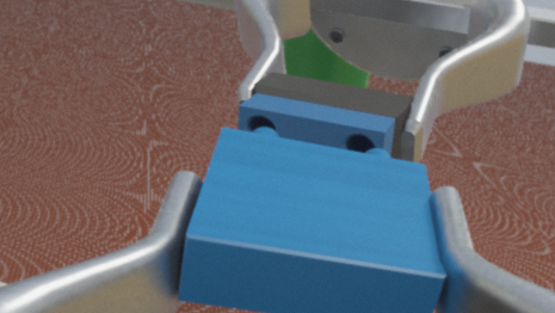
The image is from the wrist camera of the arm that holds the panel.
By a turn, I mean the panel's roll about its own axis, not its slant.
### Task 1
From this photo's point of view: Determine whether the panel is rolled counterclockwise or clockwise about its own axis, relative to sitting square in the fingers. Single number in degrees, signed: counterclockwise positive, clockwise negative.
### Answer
-8
